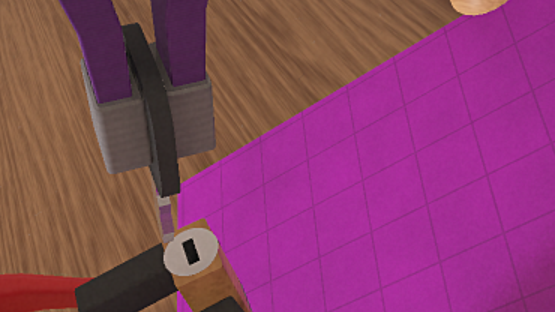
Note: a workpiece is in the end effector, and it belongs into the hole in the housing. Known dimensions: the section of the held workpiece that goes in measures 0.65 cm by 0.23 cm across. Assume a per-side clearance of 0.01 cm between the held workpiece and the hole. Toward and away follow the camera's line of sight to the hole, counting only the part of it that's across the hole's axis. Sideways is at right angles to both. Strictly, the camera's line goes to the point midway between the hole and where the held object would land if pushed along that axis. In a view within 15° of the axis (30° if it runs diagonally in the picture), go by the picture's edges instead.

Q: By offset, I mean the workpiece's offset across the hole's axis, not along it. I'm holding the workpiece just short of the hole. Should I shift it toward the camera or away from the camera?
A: I should shift it away from the camera.

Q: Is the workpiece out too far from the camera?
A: No

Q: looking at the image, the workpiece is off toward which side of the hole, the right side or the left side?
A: the left side

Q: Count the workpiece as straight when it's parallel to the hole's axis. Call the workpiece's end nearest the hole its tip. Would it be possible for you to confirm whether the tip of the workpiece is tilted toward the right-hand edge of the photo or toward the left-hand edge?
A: It is tilted toward the left-hand edge.
